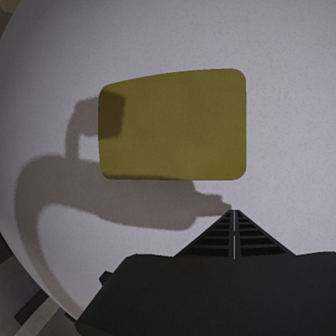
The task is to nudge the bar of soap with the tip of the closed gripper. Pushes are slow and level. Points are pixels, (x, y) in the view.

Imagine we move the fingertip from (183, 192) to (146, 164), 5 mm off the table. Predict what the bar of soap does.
It slides, and turns clockwise by about 15° (seen from above).
